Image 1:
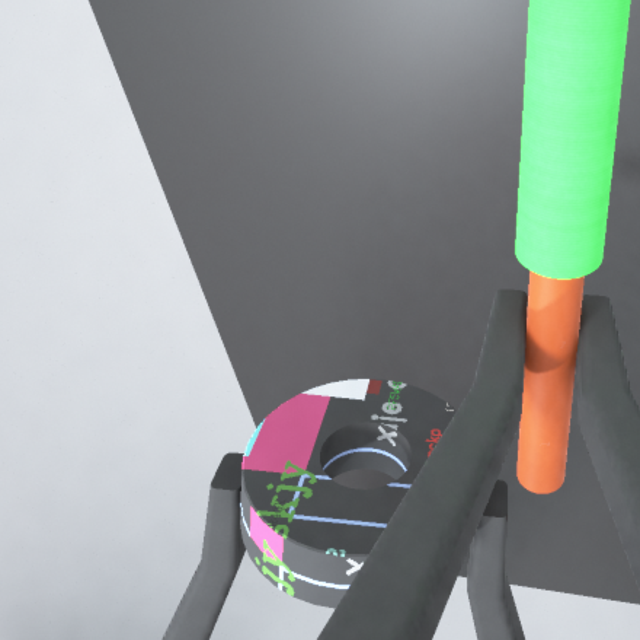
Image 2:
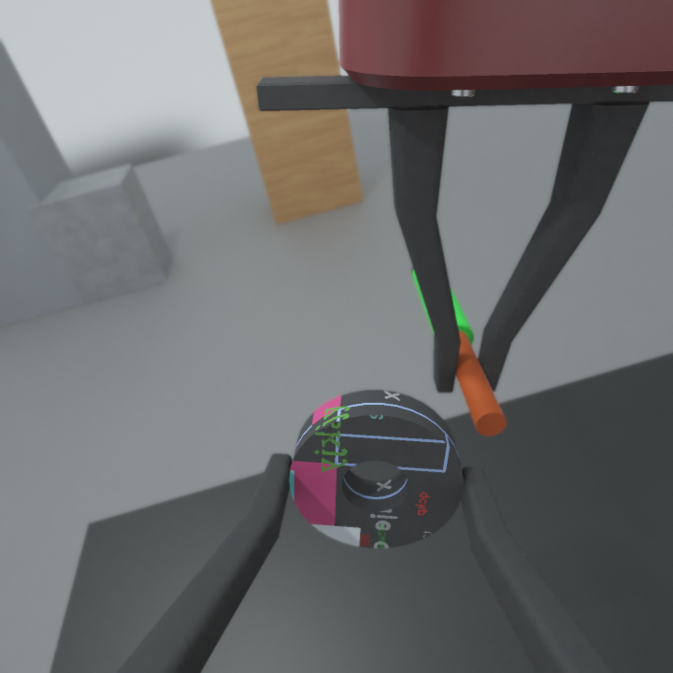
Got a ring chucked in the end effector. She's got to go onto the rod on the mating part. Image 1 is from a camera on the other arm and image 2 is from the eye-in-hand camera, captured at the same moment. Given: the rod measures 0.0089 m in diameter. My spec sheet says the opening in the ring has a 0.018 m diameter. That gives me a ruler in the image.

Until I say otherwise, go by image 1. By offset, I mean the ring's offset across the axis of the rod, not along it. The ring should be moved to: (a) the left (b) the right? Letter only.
b

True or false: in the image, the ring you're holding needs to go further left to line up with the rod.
False

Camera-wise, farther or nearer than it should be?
Farther

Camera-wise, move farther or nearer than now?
Nearer

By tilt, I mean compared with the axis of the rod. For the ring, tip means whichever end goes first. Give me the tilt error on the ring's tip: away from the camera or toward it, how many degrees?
Away from the camera, 4.5°

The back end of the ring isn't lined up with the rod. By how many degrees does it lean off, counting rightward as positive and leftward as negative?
-5.0°

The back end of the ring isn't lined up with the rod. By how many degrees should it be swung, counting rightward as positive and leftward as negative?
+5.0°
